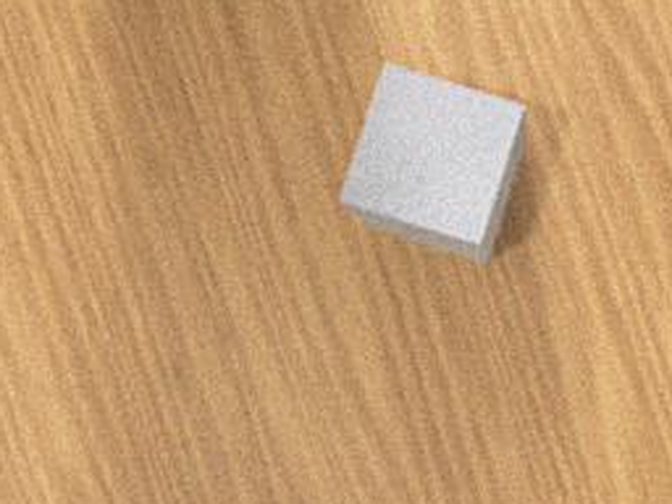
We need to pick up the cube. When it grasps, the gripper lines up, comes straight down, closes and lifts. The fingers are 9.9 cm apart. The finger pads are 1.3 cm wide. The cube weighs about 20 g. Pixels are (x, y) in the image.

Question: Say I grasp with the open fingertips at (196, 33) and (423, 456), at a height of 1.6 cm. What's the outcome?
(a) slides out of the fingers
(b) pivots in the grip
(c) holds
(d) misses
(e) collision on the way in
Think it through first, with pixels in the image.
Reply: Way in: clear.
Between the pads: nothing. They close 0.4 cm to the side of it.
Answer: d
